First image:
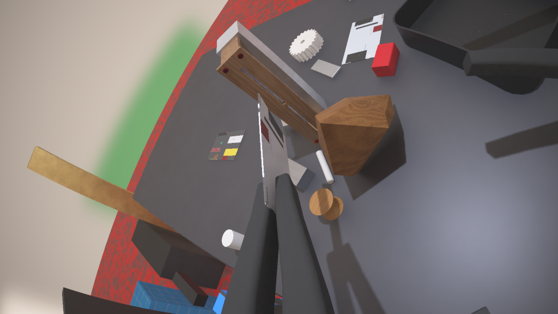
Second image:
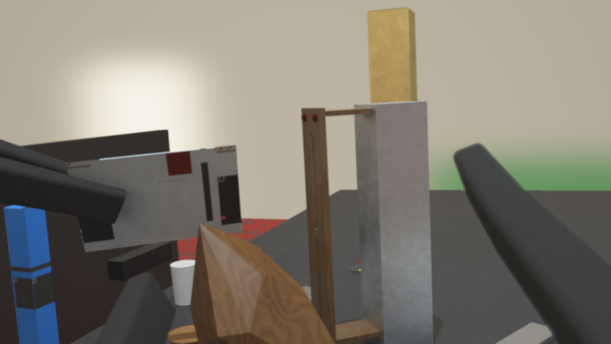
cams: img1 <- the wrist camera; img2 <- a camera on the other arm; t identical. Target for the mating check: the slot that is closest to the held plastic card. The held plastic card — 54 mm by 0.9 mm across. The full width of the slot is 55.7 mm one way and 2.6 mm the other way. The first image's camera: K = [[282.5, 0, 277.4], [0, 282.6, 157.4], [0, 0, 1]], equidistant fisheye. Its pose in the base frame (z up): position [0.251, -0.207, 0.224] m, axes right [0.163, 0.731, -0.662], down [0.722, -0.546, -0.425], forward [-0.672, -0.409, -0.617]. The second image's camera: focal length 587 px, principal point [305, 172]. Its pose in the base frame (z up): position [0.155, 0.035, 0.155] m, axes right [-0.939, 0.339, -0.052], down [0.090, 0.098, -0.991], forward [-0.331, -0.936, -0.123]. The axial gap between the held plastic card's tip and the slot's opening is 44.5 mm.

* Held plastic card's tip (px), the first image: [272, 116]
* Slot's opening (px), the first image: [263, 87]
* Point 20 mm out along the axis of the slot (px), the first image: [266, 99]
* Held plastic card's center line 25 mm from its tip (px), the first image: [275, 141]
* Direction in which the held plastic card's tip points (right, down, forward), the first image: [-0.09, -0.80, 0.59]
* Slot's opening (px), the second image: [313, 181]
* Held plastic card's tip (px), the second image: [239, 189]
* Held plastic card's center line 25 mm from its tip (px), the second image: [193, 195]
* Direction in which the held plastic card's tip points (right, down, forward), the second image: [0.97, -0.11, 0.20]
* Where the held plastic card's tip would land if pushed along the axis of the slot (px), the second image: [314, 181]
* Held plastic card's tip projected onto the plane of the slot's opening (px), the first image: [264, 86]

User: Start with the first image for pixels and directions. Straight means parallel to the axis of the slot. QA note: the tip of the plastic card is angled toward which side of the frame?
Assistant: Right

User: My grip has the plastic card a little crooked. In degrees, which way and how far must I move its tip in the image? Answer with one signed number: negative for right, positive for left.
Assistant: 5°

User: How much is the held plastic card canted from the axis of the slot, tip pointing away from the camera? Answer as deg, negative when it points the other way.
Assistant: -6

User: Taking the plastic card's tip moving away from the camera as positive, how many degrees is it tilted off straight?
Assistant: -6°

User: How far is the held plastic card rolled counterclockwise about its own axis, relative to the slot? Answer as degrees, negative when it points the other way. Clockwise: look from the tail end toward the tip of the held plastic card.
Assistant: -20

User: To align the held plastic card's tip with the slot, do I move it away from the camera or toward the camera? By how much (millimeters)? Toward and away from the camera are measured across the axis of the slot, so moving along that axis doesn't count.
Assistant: 0.7 mm away
